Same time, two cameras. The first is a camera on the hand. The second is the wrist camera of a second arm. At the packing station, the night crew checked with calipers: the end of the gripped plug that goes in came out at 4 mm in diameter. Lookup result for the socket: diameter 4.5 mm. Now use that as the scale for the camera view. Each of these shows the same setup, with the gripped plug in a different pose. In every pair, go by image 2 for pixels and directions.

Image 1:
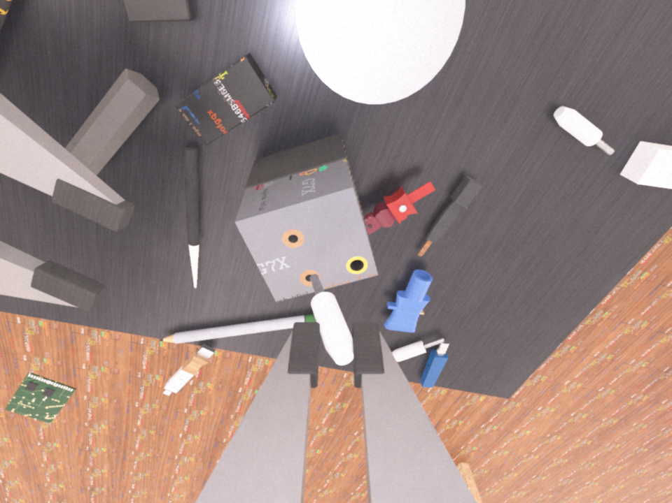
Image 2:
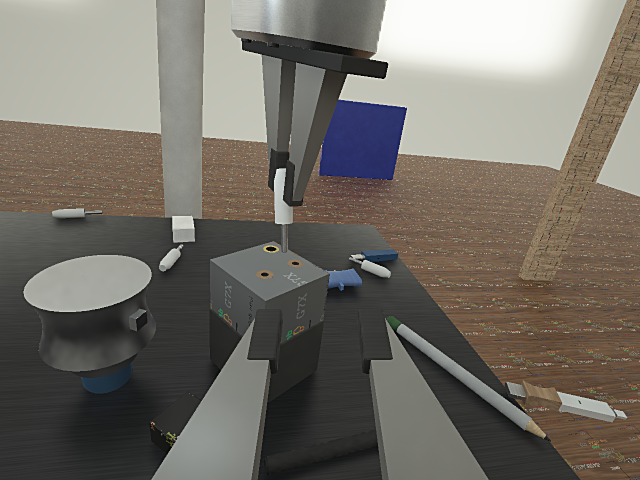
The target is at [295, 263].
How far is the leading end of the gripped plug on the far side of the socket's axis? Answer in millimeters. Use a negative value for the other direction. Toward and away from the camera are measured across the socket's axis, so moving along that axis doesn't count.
-1.4
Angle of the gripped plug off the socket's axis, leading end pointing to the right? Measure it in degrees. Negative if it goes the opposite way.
6
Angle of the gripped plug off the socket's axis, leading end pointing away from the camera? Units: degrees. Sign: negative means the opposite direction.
-10
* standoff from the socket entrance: 8.0 mm

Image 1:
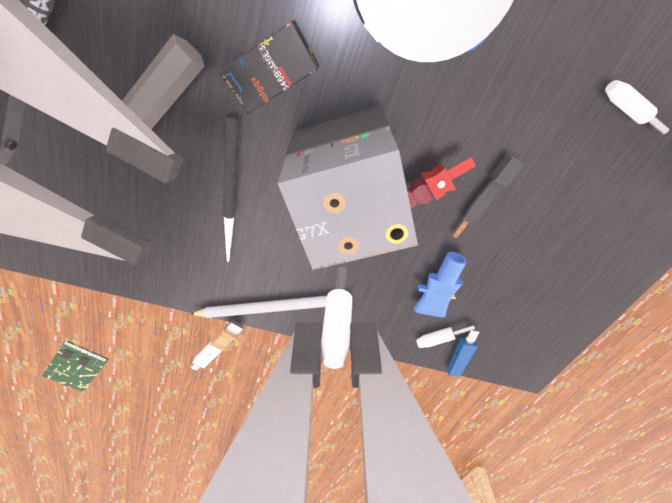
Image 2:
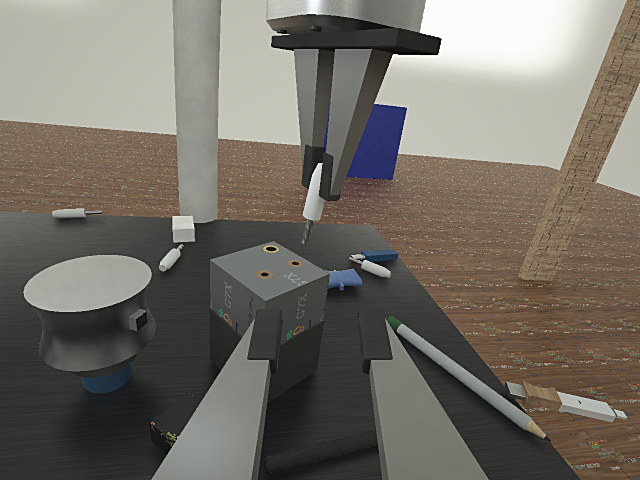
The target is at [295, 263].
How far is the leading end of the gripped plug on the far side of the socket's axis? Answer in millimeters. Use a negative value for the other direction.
-1.0
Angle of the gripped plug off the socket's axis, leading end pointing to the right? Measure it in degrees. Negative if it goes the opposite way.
-7
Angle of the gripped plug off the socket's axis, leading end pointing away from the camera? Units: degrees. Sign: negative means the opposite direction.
1
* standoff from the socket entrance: 14.3 mm

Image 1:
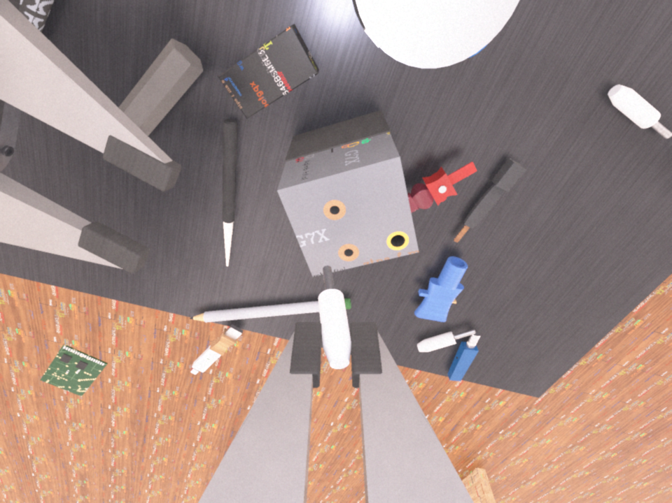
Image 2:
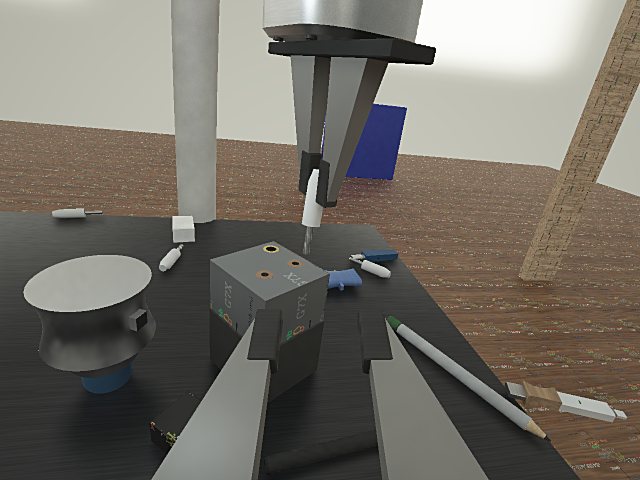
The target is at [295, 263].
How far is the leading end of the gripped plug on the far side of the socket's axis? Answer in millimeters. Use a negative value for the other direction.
-8.4
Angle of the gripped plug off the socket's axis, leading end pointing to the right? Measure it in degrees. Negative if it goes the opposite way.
-3
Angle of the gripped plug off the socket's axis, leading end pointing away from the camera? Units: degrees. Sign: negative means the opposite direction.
-9
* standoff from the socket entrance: 11.2 mm
